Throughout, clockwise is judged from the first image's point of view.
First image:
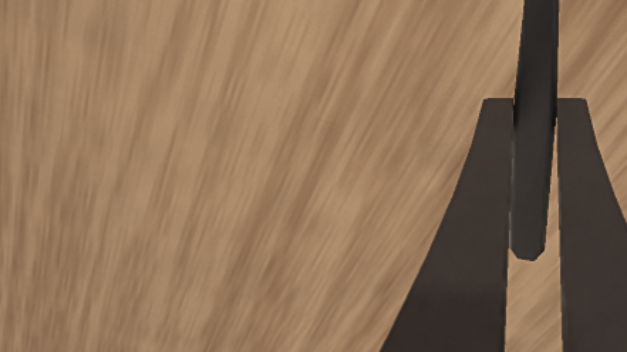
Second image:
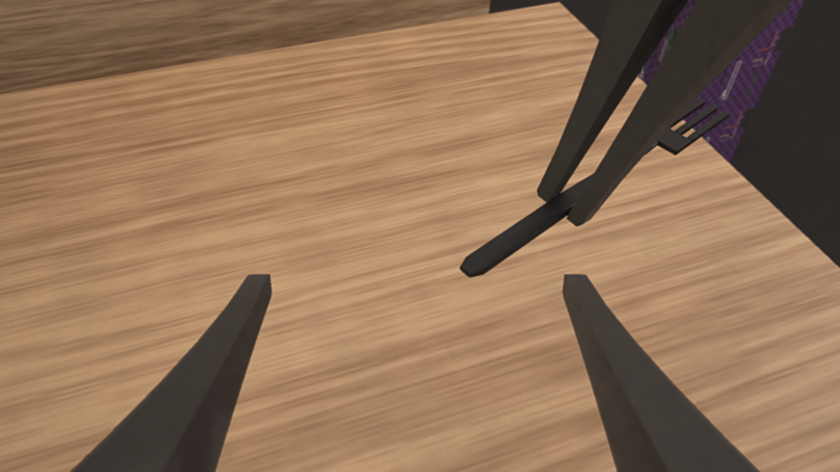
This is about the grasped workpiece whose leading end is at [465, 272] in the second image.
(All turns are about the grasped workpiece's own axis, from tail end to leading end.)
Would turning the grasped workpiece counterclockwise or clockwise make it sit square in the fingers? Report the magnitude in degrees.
9° counterclockwise
